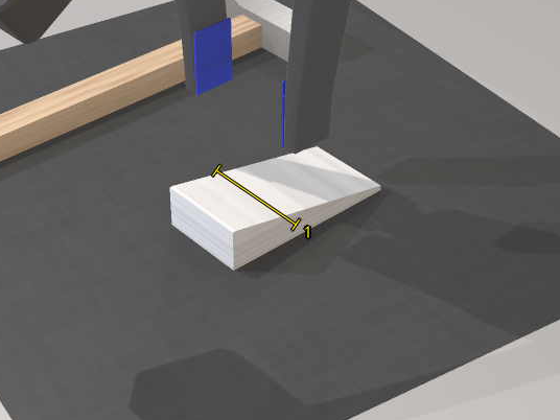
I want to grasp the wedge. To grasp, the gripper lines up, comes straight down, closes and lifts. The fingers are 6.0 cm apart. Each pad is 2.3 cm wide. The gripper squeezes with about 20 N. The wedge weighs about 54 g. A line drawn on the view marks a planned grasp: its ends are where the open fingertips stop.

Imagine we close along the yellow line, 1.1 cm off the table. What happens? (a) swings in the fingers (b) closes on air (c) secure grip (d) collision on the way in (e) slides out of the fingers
c
